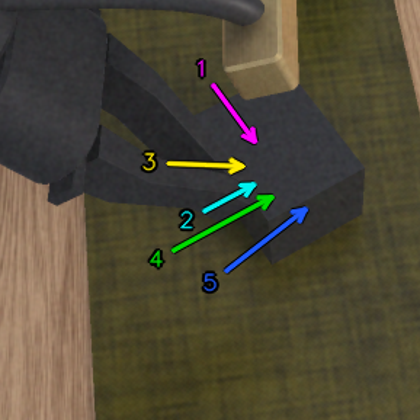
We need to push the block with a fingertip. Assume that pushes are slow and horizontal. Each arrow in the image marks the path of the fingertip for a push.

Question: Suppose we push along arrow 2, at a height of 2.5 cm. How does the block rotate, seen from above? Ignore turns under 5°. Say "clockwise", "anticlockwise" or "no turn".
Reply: no turn
